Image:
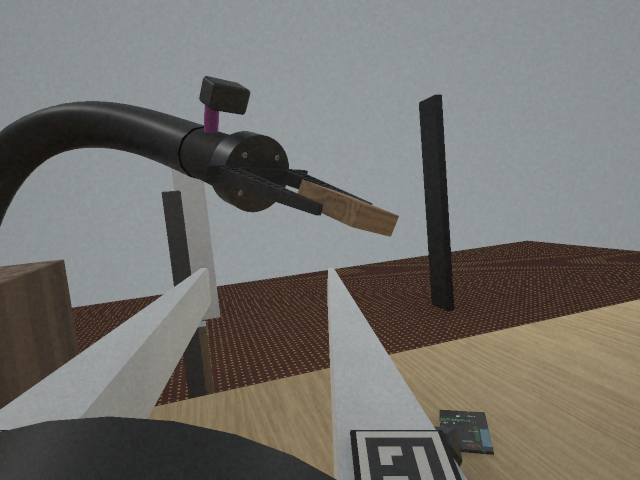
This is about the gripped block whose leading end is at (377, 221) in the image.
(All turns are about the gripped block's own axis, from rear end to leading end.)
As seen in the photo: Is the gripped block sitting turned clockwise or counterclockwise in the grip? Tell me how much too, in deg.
13 deg clockwise
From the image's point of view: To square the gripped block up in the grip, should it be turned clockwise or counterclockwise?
counterclockwise
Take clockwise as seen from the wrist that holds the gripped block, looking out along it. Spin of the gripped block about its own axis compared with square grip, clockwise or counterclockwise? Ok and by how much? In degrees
13 deg counterclockwise
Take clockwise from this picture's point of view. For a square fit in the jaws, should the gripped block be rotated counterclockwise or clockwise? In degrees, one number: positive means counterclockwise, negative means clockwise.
13
